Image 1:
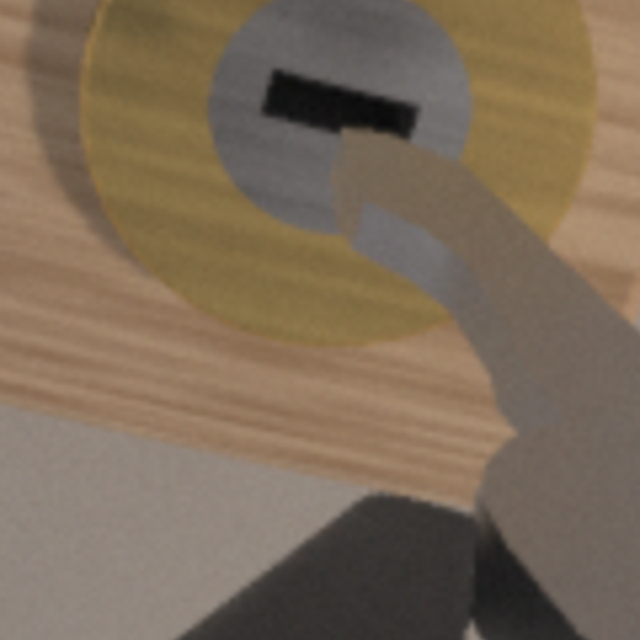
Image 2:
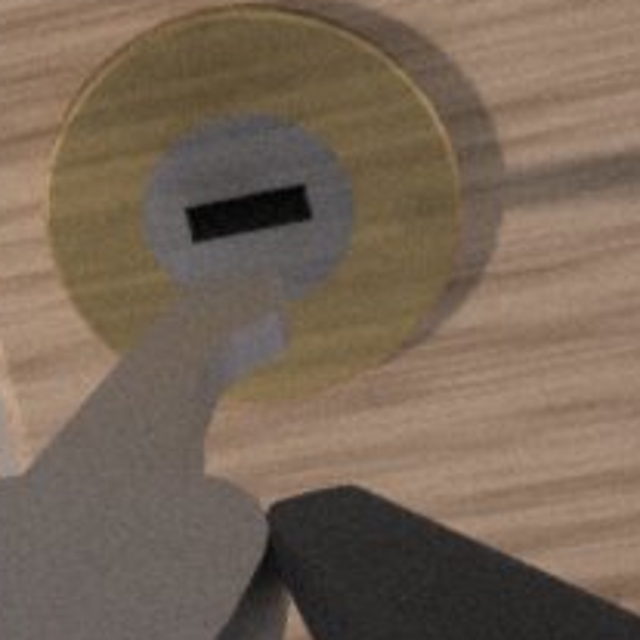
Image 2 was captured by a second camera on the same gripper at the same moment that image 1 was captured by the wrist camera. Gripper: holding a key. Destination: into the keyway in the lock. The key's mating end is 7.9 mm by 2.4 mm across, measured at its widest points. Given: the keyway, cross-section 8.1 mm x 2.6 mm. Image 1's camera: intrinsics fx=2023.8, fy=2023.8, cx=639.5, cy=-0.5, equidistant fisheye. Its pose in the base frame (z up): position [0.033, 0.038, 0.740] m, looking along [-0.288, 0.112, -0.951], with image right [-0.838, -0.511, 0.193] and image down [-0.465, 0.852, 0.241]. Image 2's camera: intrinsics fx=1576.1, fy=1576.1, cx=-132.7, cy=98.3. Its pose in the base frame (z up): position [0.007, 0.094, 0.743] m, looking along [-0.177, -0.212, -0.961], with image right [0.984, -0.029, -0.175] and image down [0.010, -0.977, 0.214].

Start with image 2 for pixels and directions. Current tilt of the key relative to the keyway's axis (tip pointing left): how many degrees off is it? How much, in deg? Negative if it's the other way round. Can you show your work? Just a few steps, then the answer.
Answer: Tip at [262, 282]
30 mm back along its center line: [85, 520]
If it were straight, that would be at [308, 512]
The difference has a component of 223.0 px left
At about 23.21 px/mm, that's 223.0 / 23.21 = 9.6 mm
Its rear end leans asin(9.6 / 30) = 19° that way, so its tip points right
=> -19
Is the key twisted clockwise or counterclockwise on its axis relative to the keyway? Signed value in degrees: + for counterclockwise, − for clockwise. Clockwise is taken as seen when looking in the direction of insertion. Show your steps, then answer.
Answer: Across its tip, its midline runs from [257, 263] to [267, 300]
Matched to the keyway, that would run from [258, 263] to [266, 300]
So it's rolled about 2° counterclockwise
=> 2
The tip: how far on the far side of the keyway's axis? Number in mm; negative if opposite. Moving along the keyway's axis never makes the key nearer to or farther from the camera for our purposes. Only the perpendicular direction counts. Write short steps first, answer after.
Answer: Image 2: tip at [262, 282], keyway at [248, 213]
Image 1: tip at [359, 154], keyway at [340, 110]
Let g be the gap along the axis, d the offset away from image 2's camera, and s the offset to the right in image 2
s ≈ 0.0 mm
In image 2 it looks 4.2 mm out along the axis: 0.29 g + 0.96 d = 4.2
In image 1 it looks 2.2 mm out along the axis: 0.3 g - 0.85 d - 0.43 s = 2.2
Solving: g = 10.6 mm, d = 1.2 mm
=> 1.2
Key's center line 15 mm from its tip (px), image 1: [491, 295]
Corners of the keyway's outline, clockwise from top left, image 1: [272, 68], [421, 105], [407, 151], [259, 114]
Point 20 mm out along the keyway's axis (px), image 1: [365, 246]
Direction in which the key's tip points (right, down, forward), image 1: [-0.48, -0.33, 0.82]
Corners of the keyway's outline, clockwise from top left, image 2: [183, 207], [304, 182], [313, 219], [192, 243]
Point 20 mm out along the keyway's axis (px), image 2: [268, 316]
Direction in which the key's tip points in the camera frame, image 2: [0.47, -0.26, 0.84]
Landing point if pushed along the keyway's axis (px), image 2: [251, 229]
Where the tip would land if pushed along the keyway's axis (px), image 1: [346, 89]
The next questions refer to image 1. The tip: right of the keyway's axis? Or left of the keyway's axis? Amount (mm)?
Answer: Right, 0.5 mm
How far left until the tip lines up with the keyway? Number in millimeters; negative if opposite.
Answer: 0.5
